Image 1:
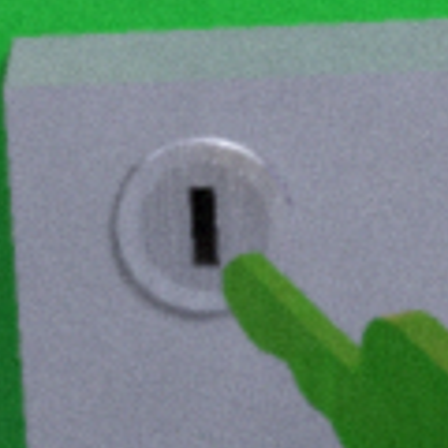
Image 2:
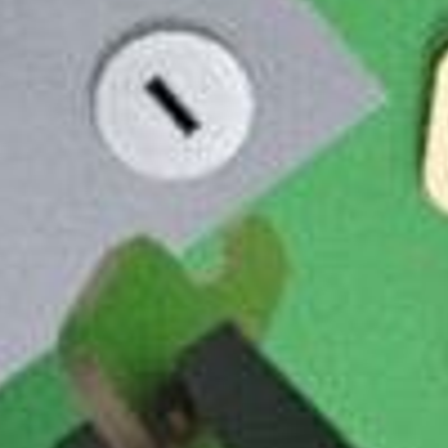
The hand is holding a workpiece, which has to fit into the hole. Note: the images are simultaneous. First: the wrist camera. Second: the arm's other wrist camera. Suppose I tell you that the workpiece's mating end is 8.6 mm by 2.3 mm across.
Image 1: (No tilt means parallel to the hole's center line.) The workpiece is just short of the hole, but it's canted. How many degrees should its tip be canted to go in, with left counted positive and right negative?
-19.6°
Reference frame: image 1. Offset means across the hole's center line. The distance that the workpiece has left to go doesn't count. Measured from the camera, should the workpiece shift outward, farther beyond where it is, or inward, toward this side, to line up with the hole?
Outward
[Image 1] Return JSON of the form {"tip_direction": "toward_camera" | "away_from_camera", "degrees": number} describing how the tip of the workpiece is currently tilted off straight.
{"tip_direction": "toward_camera", "degrees": 15.5}
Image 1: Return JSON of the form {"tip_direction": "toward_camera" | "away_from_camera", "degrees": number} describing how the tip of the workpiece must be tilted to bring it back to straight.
{"tip_direction": "away_from_camera", "degrees": 15.5}
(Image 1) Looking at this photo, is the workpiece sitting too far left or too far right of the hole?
It's sitting too far right.
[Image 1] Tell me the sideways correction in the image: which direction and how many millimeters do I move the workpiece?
Left, 1.6 mm
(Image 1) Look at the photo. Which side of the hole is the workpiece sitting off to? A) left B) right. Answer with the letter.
B
